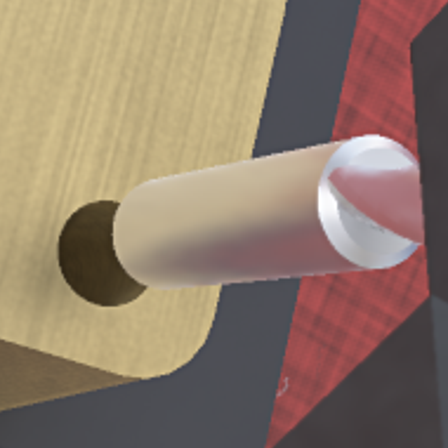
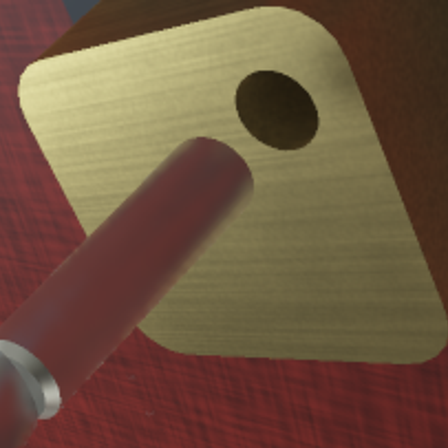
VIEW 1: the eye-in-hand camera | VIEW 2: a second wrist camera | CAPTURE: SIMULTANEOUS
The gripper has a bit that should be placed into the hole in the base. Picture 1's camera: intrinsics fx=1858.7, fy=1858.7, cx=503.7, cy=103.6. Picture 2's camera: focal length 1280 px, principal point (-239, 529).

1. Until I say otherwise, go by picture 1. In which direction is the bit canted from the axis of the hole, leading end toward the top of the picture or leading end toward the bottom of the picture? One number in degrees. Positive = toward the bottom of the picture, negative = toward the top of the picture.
-5
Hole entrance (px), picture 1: (108, 253)
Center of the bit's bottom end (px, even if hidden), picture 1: (159, 234)
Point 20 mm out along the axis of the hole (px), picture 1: (193, 223)
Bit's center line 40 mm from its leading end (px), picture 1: (370, 202)
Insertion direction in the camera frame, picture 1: [-0.58, 0.21, 0.78]
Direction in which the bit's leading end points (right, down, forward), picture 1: [-0.59, 0.12, 0.80]
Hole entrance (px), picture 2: (276, 111)
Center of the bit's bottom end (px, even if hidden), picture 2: (216, 172)
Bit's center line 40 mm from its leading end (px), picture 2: (22, 375)
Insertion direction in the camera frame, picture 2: [0.69, -0.67, 0.27]
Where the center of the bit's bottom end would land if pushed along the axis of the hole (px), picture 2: (276, 111)
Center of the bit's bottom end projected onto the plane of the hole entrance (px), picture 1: (107, 253)
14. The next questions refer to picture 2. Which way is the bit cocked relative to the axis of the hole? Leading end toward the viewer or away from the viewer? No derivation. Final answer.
Away
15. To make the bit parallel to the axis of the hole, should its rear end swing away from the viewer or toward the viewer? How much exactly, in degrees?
Away, 5 deg
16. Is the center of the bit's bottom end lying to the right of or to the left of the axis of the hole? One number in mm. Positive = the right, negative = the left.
0.1
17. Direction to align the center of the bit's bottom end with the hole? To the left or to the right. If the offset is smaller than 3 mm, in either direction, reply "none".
none
